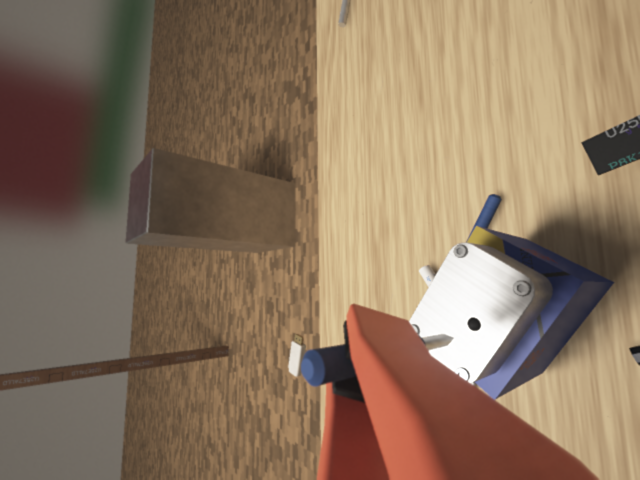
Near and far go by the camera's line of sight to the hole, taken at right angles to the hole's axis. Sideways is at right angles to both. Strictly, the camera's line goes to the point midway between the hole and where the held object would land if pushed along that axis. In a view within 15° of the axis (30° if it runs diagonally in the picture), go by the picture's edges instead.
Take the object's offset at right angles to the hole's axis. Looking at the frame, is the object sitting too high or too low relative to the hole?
Too low
